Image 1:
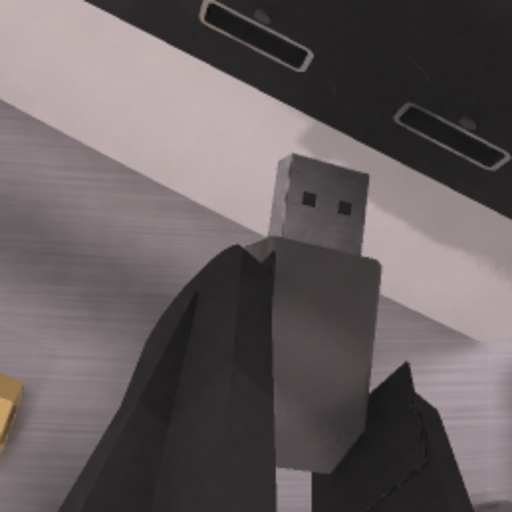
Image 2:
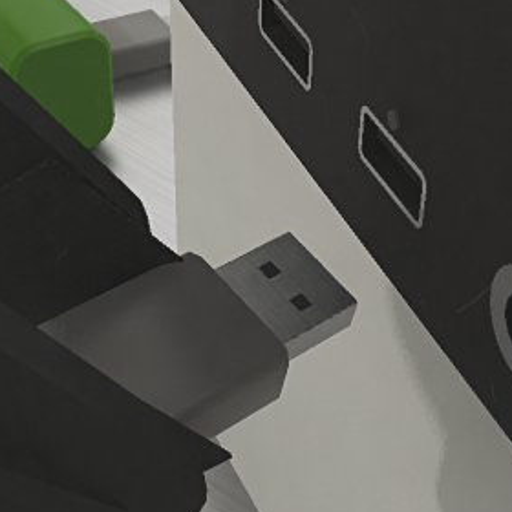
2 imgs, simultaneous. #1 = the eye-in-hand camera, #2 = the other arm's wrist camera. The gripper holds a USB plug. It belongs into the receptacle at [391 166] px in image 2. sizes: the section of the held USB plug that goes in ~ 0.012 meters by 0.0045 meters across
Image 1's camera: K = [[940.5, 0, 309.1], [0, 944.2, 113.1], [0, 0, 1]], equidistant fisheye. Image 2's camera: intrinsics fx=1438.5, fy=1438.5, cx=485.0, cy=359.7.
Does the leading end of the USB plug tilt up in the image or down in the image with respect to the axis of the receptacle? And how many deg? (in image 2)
Up, 12°

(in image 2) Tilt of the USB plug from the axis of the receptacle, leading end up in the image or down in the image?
Up

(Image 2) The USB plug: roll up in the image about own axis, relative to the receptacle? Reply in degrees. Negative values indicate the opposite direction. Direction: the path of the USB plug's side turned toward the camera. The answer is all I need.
-13

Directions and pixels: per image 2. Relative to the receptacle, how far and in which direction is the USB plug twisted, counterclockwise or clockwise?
It's twisted 13° clockwise.

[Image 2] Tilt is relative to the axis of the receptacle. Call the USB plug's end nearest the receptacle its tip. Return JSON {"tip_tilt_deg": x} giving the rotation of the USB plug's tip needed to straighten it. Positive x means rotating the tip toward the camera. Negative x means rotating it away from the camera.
{"tip_tilt_deg": 13}

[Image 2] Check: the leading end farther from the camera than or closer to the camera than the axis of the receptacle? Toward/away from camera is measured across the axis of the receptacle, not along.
Farther

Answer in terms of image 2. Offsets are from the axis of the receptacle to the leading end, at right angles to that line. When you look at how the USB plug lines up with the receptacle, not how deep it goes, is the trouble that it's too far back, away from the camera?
Yes

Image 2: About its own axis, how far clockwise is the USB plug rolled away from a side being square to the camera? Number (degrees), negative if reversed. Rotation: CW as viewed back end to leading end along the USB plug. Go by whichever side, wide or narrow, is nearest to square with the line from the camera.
-27

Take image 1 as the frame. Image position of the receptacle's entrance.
(451, 137)

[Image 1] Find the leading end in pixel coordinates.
(324, 166)

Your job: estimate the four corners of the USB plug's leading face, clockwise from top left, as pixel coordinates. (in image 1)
(277, 159), (291, 151), (371, 173), (355, 180)

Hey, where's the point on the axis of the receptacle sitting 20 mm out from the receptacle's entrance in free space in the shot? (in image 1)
(389, 291)

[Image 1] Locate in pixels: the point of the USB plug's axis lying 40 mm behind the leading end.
(287, 466)

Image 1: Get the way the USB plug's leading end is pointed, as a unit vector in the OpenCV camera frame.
[0.12, -0.92, 0.37]

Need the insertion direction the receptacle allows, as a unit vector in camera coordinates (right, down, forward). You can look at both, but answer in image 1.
[0.40, -0.82, 0.41]

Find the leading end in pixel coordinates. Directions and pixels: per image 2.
(320, 277)

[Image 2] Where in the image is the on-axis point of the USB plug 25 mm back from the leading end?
(136, 377)

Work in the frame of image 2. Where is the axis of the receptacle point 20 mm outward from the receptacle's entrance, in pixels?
(197, 209)

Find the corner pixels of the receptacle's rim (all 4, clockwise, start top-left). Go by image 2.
(364, 109), (423, 180), (418, 224), (361, 152)

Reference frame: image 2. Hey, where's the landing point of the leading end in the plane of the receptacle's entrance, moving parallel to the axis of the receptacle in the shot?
(336, 273)

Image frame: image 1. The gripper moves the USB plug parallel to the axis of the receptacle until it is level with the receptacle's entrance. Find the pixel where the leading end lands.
(329, 154)

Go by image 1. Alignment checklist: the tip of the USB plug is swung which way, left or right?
left

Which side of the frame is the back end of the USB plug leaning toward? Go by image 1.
Right
